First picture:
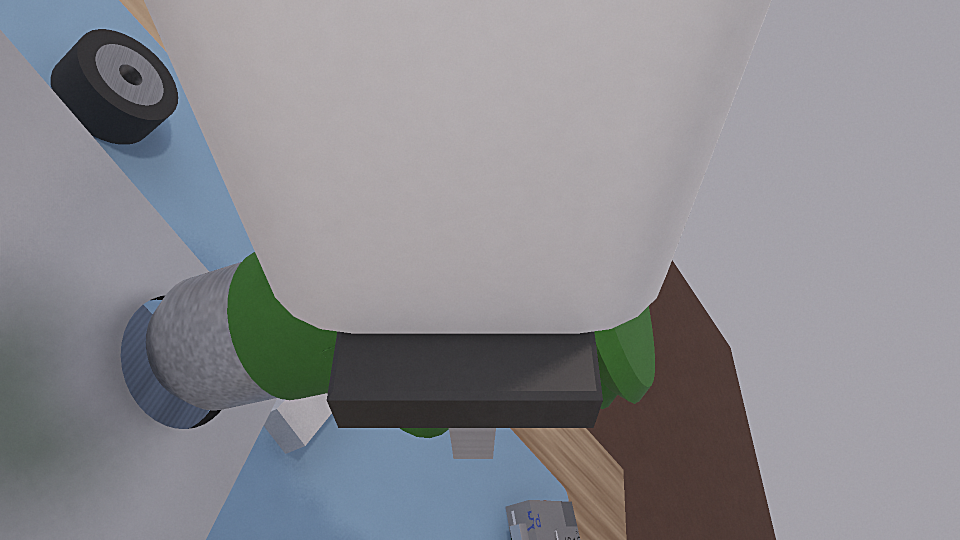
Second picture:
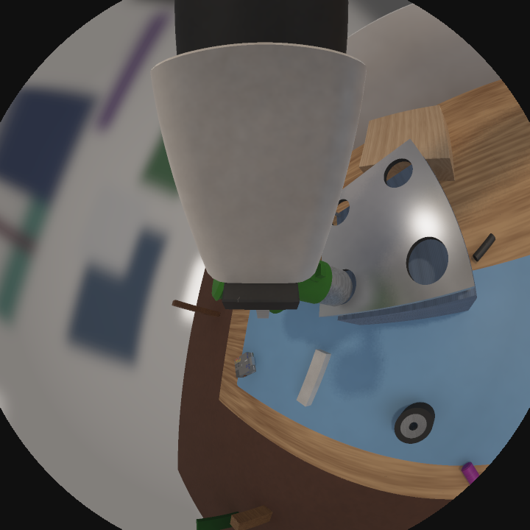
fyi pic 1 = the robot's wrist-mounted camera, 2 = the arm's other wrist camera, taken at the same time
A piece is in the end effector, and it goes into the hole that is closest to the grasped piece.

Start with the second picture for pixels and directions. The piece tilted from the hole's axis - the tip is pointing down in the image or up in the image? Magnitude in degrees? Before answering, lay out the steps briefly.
Tip at (341, 289)
30 mm back along its center line: (314, 281)
If it were straight, that would be at (315, 281)
The difference has a component of 0.6 px down in the image
At about 1.33 px/mm, that's 0.6 / 1.33 = 0.5 mm
Its tail end leans asin(0.5 / 30) = 1° that way, so its tip points up in the image
=> 1° up
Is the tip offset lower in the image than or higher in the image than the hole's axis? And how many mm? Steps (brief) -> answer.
Tip at (341, 289), hole at (342, 286)
Gap along the axis ≈ 1.6 mm
Pushed straight in, it lands at (342, 289)
Its miss has a component of 2.8 px down in the image
Scale that way ≈ 1.18 px/mm
Offset = 2.8 / 1.18 = 2.4 mm
=> 2.4 mm lower
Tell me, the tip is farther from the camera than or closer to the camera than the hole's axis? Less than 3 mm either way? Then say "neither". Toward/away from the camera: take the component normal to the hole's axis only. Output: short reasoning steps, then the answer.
The second picture: tip at (341, 289), hole at (342, 286)
The first picture: tip at (192, 347), hole at (182, 360)
Let g be the gap along the axis, d the offset away from the second picture's camera, and s the offset downward in the second picture
s ≈ 2.4 mm
In the second picture it looks -0.2 mm out along the axis: 0.7 g + 0.71 d - 0.01 s = -0.2
In the first picture it looks -2.3 mm across the axis (down is positive): 0.99 d - 0.15 s = -2.3
Solving: g = 1.7 mm, d = -2.0 mm
=> neither
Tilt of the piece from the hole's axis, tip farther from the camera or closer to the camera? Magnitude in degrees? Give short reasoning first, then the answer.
If it were straight, the piece would be seen about 44° from end-on
It's seen about 47° from end-on
Its tail end leans 47 - 44 = 3° farther from the camera, so its tip points closer to the camera
=> 3° closer
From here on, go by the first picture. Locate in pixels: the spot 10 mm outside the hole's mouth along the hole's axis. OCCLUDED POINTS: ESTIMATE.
(215, 350)
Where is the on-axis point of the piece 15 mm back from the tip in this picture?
(242, 334)
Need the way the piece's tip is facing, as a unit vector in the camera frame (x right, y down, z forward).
[-0.91, 0.24, 0.35]
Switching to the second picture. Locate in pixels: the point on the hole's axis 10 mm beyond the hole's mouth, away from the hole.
(334, 284)
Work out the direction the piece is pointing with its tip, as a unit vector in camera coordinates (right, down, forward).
[0.91, 0.27, 0.32]
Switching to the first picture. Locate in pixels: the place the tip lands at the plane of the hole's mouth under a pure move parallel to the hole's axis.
(186, 349)
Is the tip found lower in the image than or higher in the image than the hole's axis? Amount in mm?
2.2 mm higher
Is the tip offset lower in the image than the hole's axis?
no
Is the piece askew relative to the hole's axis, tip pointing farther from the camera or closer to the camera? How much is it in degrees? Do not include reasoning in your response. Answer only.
1° closer
